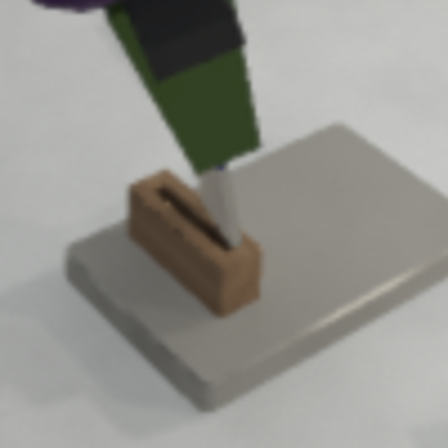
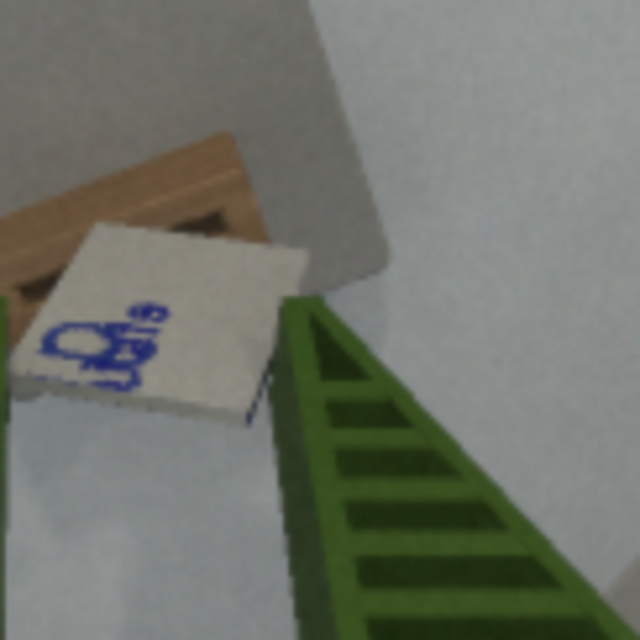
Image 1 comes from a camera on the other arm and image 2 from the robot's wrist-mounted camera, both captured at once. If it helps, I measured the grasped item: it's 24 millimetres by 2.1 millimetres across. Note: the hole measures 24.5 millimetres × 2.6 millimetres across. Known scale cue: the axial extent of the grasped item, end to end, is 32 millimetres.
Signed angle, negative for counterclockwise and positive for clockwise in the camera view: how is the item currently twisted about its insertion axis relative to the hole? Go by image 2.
22°
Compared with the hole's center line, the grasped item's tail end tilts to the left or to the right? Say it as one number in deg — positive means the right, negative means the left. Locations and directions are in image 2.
-19
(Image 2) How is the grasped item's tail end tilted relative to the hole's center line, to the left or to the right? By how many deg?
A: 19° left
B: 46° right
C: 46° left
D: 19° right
A
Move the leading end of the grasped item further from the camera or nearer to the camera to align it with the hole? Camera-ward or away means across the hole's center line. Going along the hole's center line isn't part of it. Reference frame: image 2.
Further
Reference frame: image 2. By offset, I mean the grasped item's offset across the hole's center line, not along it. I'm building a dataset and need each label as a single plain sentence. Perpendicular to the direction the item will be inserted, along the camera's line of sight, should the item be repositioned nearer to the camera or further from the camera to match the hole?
It should be repositioned further from the camera.
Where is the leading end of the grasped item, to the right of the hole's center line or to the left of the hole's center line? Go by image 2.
Right
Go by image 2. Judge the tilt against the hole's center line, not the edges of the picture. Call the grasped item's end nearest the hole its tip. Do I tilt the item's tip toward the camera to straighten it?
No.
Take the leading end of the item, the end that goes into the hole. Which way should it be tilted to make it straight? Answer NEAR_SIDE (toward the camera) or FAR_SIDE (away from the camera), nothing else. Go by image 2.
FAR_SIDE
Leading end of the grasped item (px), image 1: (222, 224)
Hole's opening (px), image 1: (192, 215)
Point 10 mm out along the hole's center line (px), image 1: (193, 176)
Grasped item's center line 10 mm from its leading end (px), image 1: (213, 178)
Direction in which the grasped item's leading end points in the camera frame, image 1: [0.15, 0.92, 0.37]
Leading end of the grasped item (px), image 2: (201, 243)
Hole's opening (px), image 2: (121, 262)
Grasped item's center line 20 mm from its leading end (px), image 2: (155, 334)
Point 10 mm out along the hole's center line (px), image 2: (125, 298)
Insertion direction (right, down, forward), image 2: [0.00, -0.44, 0.90]
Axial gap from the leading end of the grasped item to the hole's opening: 3.9 mm
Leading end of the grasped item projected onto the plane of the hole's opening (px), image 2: (198, 230)
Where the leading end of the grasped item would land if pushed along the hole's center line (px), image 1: (221, 239)
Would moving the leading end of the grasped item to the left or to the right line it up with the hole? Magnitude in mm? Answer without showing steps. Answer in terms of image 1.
6.0 mm left
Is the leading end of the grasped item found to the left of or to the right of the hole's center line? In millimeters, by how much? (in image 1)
6.0 mm right
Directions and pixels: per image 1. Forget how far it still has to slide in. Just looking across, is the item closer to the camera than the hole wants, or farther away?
closer
